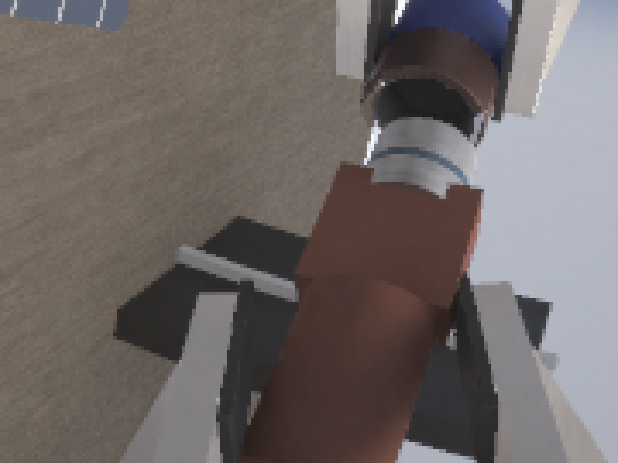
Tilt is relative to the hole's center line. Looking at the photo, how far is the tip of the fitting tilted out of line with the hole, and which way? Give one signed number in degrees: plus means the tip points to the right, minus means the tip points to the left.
-3°
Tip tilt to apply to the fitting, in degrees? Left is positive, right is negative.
-3°
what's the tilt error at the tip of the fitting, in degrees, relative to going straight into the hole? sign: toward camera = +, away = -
+5°
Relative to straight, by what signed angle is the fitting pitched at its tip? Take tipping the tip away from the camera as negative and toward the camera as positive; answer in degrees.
+5°
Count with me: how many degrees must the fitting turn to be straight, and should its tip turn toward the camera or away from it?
5 degrees, away from the camera.
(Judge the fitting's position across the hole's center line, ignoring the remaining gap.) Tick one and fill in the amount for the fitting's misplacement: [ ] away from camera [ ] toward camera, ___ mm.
Toward camera, 4.3 mm
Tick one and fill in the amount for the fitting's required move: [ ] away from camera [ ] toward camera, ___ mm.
Away from camera, 4.3 mm
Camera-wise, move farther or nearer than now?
Farther
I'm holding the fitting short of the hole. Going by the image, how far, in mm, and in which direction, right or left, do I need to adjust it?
2.6 mm, left
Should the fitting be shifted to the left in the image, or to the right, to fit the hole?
It should be shifted to the left.
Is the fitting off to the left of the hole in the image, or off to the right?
It's off to the right.
